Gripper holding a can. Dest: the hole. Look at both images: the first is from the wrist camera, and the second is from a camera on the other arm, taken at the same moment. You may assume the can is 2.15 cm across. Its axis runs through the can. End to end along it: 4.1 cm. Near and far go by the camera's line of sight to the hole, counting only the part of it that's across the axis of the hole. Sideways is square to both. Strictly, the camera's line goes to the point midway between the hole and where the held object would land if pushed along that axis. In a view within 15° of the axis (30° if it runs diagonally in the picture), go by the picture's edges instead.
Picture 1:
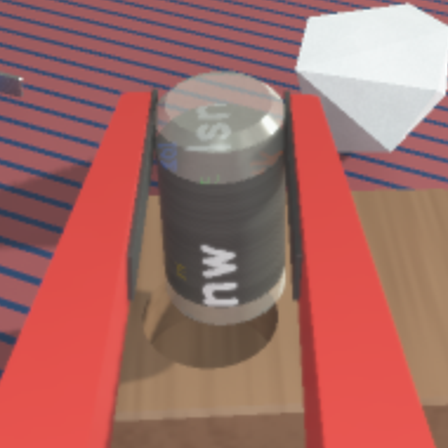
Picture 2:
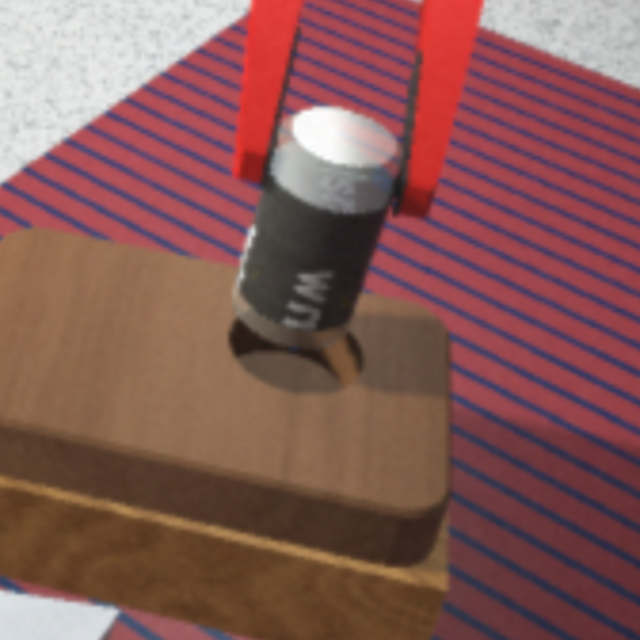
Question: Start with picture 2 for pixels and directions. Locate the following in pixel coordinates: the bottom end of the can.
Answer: [288, 316]
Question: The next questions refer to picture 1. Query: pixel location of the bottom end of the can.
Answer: [226, 286]
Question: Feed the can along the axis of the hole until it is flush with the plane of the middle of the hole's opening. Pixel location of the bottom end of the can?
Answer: [225, 315]
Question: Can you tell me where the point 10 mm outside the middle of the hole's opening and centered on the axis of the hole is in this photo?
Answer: [211, 273]
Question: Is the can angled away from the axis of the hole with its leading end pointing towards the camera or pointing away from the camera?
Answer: Away
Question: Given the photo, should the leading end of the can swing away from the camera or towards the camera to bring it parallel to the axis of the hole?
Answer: Towards
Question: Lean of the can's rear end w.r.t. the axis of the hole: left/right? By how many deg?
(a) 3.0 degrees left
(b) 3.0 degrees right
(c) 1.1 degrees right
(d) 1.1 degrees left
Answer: a
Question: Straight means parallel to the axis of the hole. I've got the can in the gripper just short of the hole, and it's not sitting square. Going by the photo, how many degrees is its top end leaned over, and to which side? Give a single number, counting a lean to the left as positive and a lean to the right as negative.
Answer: 3.0°
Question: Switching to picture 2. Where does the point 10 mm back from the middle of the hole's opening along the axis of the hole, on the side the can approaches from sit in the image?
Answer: [305, 307]
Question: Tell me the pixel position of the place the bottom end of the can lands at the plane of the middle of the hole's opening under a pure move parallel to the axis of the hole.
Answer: [281, 344]
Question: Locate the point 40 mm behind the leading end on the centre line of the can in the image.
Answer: [343, 140]
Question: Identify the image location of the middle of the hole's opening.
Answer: [295, 347]
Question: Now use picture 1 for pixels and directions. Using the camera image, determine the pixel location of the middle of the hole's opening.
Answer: [210, 315]
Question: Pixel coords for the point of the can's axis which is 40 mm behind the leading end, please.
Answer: [219, 105]
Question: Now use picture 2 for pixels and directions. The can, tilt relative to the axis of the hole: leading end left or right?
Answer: Left
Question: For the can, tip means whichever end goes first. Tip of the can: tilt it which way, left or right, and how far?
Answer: 3.0° to the right
